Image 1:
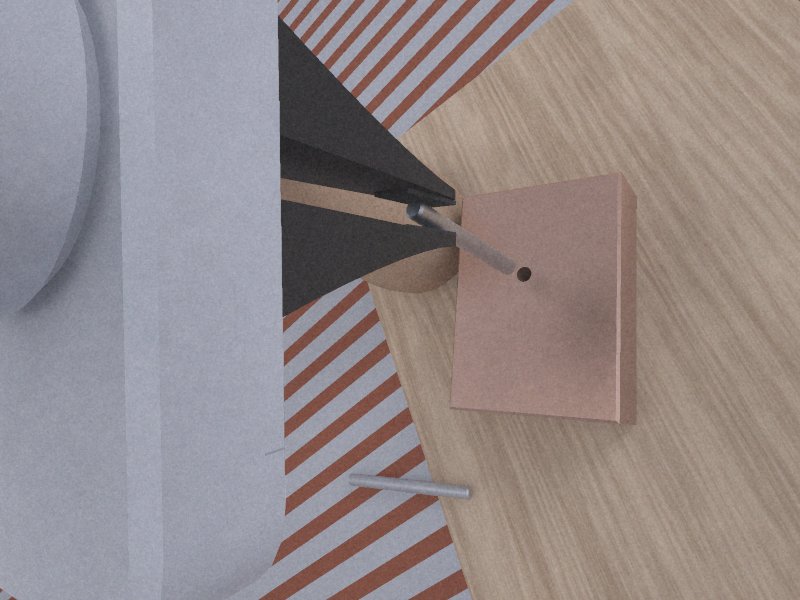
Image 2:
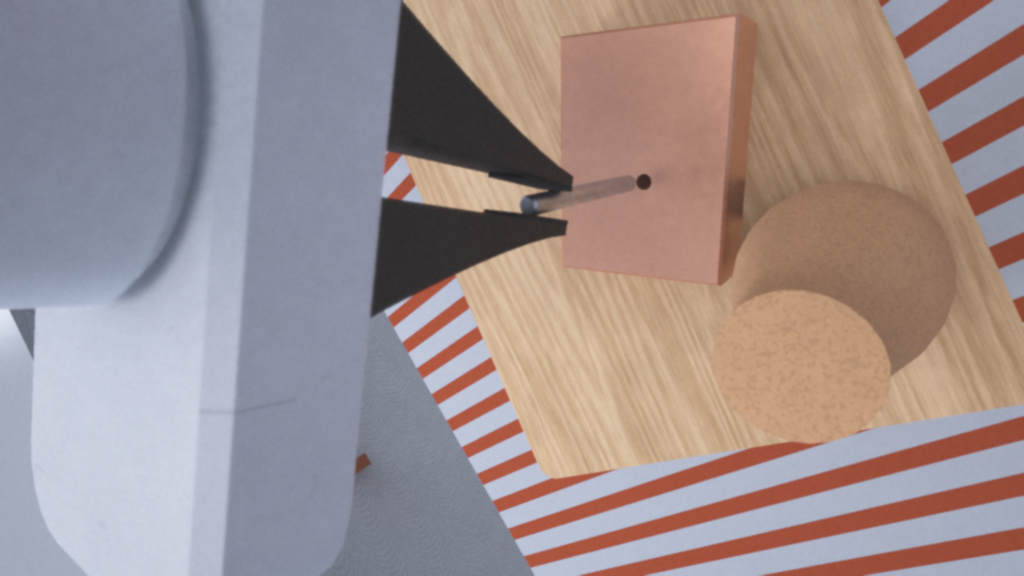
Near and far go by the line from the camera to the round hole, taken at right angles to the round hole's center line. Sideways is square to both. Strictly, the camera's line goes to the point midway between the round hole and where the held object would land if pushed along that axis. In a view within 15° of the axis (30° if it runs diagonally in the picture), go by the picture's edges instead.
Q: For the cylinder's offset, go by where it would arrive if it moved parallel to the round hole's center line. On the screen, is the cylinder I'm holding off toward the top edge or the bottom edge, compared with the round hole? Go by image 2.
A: top
